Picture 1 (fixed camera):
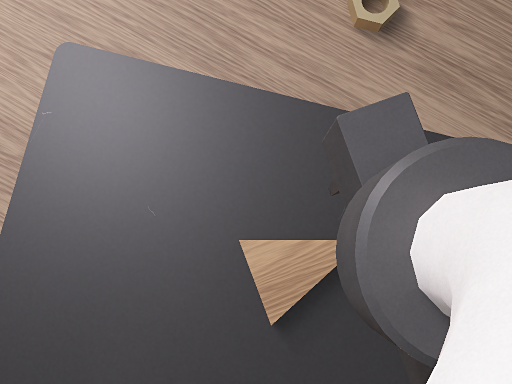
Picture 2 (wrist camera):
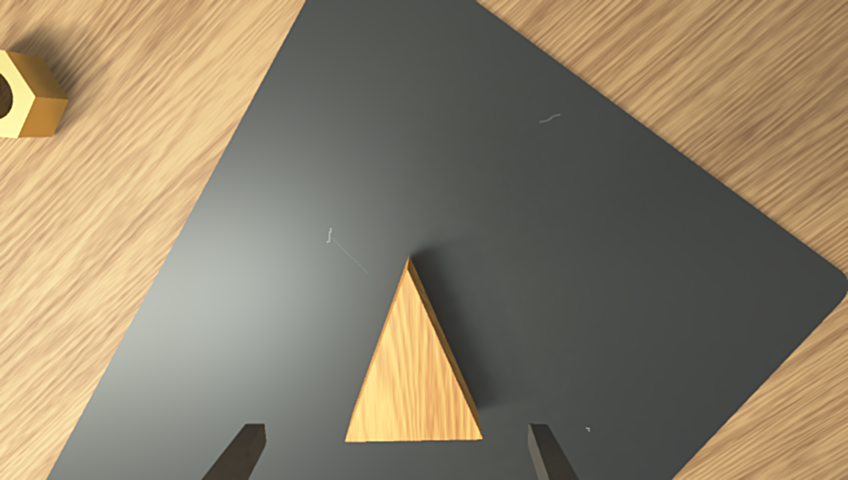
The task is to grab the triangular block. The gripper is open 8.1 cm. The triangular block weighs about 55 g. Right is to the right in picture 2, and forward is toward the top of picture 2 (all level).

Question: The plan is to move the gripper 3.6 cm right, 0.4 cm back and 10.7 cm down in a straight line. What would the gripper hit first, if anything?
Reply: The triangular block
